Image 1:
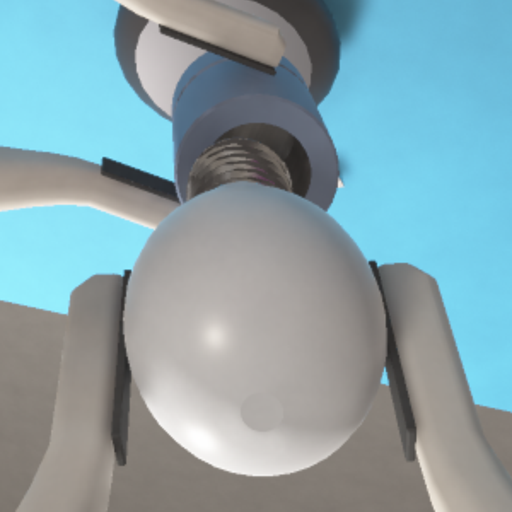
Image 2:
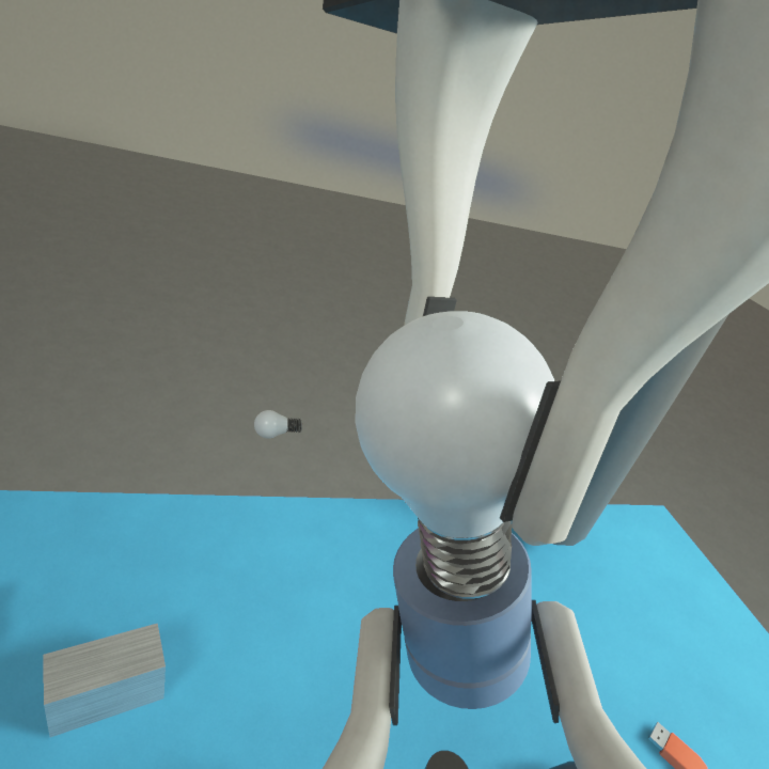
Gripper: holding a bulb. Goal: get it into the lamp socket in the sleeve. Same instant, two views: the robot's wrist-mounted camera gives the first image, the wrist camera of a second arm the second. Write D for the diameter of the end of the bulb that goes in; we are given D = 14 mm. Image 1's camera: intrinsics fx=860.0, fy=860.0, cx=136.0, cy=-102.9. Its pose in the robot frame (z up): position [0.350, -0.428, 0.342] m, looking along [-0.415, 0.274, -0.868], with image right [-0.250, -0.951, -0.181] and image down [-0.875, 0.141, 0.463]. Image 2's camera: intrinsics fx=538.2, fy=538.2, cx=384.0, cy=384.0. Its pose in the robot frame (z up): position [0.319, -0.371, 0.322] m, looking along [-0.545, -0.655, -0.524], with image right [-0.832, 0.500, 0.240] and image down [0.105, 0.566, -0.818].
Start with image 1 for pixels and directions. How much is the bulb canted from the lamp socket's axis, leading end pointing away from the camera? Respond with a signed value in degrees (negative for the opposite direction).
2
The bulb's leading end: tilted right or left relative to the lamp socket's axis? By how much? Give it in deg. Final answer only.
right, 2 degrees
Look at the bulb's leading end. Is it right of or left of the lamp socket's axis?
left
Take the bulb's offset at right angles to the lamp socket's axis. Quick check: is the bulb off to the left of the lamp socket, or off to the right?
It's off to the left.
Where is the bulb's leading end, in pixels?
(238, 184)
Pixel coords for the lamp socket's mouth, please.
(256, 174)
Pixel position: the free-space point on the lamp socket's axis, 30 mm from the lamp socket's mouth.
(289, 309)
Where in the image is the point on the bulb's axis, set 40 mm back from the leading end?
(259, 390)
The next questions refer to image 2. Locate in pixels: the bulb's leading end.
(467, 563)
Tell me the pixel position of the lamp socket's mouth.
(460, 563)
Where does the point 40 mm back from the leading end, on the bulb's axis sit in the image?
(449, 343)
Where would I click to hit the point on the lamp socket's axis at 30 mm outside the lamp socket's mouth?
(447, 412)
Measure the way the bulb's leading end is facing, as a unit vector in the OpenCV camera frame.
[0.14, 0.83, 0.54]
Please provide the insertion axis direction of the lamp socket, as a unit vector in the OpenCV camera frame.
[0.13, 0.86, 0.50]
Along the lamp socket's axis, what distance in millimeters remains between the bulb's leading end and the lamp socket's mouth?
2.8 mm
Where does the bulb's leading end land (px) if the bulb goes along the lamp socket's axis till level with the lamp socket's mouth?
(468, 575)
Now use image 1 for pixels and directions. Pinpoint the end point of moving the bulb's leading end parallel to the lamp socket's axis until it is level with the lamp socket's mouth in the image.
(236, 174)
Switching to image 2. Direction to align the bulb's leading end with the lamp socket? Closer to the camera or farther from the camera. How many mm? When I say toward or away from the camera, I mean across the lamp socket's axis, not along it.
farther, 2.5 mm
